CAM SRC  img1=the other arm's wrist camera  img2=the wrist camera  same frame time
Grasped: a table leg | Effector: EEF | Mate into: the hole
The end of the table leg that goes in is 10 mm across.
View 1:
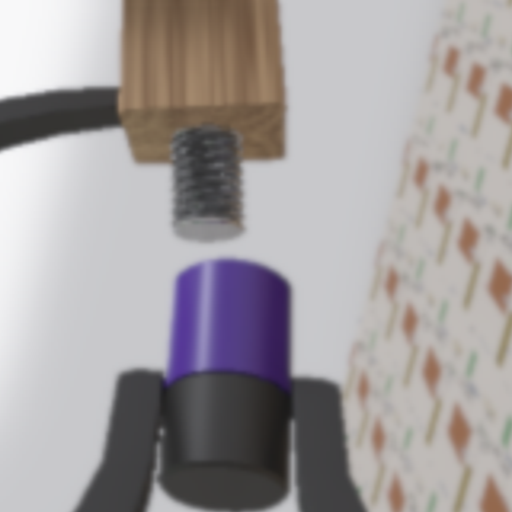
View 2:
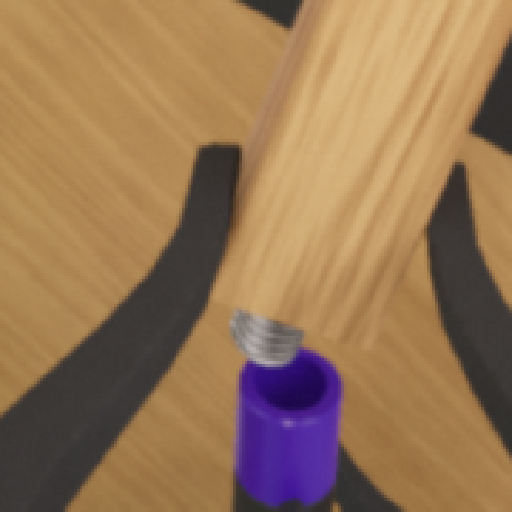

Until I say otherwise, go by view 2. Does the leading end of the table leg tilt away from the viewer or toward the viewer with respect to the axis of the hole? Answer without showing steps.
away

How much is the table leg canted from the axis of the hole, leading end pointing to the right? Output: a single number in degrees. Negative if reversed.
-15

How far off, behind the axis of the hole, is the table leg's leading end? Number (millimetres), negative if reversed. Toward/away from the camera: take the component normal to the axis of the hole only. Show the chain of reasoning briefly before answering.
View 2: leading end at (263, 337), hole at (290, 381)
View 1: leading end at (208, 232), hole at (233, 287)
Let g be the gap along the axis, d the offset away from view 2's camera, and s the offset to the right in view 2
s ≈ -4.1 mm
In view 2 it looks 5.0 mm out along the axis: 0.73 g + 0.68 d + 0.01 s = 5.0
In view 1 it looks -3.5 mm across the axis (right is positive): 1.0 d - 0.03 s = -3.5
Solving: g = 10.3 mm, d = -3.6 mm
Answer: -3.6
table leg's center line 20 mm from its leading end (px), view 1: (204, 92)
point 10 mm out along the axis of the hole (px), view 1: (236, 218)
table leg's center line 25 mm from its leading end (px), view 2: (323, 196)
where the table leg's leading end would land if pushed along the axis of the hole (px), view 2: (260, 398)
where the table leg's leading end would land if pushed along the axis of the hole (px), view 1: (204, 302)

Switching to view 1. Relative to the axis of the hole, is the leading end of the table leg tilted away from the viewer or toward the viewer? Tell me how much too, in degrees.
away, 15°

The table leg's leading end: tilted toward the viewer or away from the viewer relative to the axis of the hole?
away
